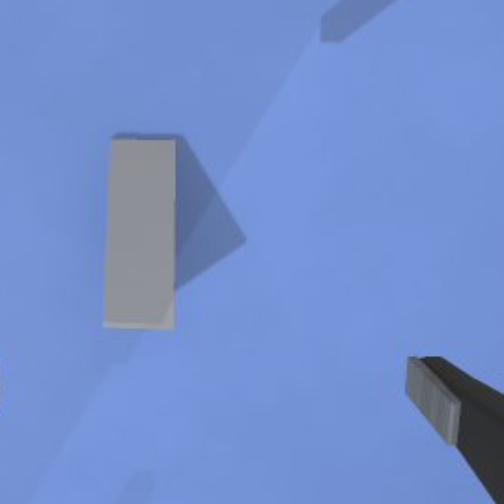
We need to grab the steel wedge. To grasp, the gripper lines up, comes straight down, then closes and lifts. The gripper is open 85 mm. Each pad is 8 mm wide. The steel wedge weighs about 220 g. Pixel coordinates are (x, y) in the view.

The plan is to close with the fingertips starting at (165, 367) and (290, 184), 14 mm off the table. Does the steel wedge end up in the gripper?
No.
